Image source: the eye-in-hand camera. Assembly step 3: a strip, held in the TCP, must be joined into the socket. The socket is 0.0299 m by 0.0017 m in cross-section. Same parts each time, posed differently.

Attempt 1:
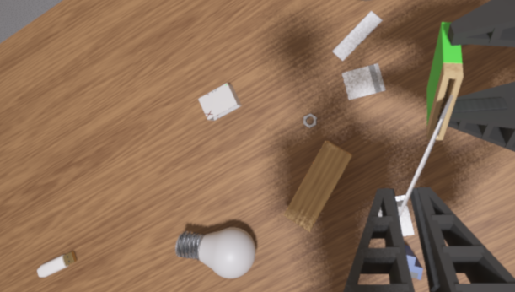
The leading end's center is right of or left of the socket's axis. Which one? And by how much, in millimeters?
Left, 0.7 mm
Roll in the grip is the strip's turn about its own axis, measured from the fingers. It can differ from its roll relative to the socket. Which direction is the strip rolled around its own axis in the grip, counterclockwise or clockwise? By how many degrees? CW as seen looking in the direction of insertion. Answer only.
Counterclockwise, 1°
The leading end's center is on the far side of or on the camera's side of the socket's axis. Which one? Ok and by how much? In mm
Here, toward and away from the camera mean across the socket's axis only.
Far side, 4.7 mm

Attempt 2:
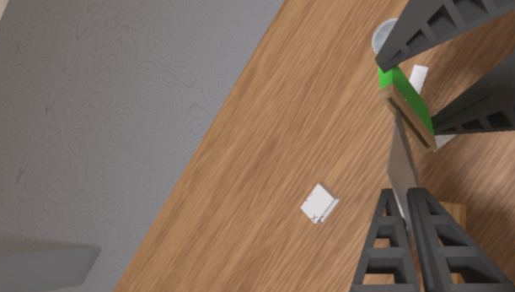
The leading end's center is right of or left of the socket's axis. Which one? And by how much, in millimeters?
Left, 1.5 mm
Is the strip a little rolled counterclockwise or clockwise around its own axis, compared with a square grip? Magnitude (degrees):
Counterclockwise, 18°
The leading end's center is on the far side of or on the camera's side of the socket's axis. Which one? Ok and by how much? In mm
Far side, 4.8 mm

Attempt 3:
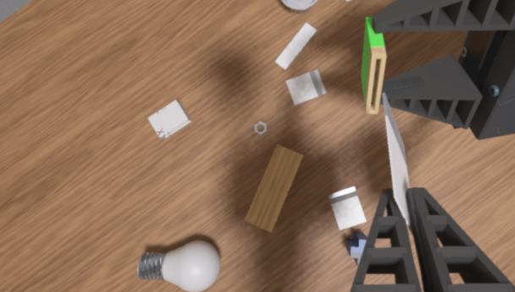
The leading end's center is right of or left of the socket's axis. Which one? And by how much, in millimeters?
Right, 4.7 mm
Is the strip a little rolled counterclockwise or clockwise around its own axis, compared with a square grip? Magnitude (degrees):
Counterclockwise, 19°
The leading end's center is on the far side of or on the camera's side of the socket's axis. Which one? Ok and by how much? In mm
Camera's side, 4.8 mm
